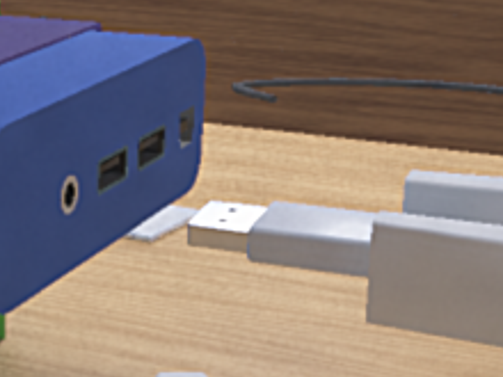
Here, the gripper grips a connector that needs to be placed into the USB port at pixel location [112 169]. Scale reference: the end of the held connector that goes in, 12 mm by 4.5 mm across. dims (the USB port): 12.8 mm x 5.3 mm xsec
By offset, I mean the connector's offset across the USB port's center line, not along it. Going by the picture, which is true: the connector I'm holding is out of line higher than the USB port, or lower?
lower

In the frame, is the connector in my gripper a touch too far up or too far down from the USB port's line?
down

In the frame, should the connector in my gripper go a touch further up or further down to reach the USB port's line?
up

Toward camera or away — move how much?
2.8 mm toward the camera.

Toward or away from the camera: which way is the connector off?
Away from the camera
